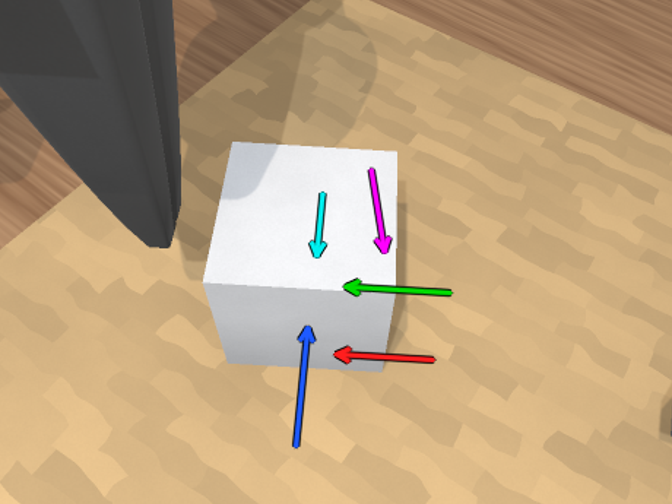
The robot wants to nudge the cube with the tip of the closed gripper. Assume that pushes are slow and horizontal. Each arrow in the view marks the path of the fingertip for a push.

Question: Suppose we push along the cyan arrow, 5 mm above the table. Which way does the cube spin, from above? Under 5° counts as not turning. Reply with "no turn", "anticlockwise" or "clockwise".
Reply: no turn
